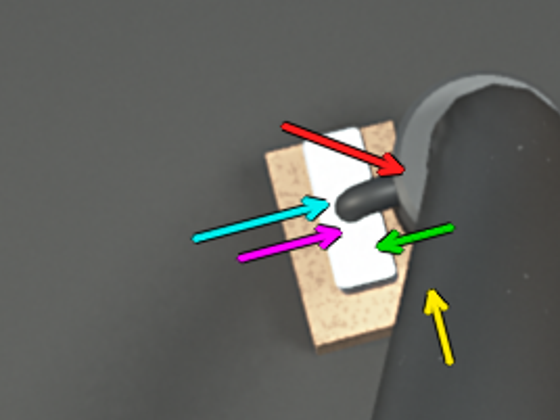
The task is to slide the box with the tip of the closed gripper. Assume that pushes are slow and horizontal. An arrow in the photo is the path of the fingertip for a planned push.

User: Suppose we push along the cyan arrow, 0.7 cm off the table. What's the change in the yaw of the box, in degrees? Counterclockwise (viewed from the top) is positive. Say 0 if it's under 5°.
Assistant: -19
